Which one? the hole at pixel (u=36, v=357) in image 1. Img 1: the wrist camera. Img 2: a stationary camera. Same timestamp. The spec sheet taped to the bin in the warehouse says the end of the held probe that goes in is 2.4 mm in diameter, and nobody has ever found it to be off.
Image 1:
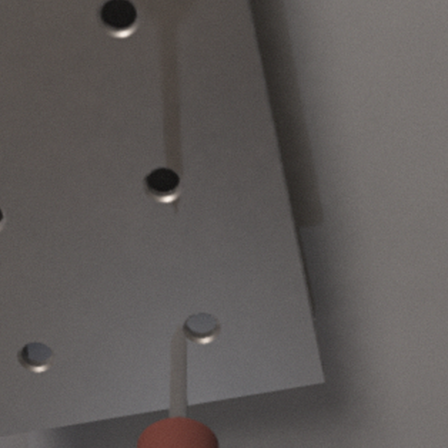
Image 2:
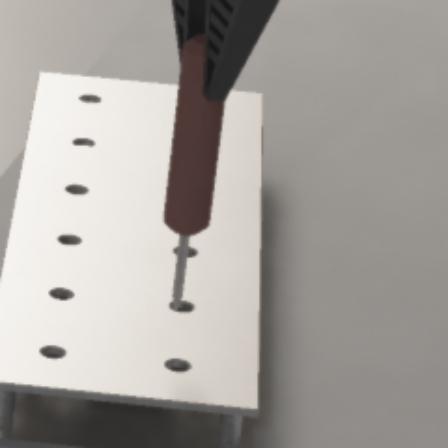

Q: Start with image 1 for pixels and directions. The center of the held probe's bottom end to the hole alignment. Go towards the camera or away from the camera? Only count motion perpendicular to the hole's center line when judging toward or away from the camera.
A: Away
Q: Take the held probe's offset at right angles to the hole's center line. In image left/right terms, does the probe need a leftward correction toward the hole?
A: Yes
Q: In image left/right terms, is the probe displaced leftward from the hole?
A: No
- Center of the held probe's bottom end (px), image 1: [179, 325]
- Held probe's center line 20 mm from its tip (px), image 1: [178, 432]
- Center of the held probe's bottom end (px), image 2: [175, 310]
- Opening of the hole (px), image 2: [52, 352]
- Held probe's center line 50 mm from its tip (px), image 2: [200, 108]
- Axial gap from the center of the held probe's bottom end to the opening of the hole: 0.91 cm
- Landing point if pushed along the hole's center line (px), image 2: [171, 345]
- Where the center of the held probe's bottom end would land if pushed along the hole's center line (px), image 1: [179, 286]
